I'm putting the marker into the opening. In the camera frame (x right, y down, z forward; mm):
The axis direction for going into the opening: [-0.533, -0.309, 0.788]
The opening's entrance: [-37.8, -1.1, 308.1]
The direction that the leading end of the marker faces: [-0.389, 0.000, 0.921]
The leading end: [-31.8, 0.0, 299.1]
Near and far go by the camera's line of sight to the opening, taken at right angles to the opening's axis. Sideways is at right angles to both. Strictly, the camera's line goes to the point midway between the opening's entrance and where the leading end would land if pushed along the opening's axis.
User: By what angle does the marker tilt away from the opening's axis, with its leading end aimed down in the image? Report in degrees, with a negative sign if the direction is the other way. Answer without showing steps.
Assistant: 9.4

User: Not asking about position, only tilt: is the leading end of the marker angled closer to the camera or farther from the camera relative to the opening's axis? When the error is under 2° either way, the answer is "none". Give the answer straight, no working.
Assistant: Farther

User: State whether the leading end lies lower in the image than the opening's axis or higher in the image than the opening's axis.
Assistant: Higher

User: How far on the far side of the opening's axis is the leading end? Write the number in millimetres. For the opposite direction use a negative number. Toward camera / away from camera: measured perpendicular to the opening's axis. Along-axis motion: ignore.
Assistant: -1.2
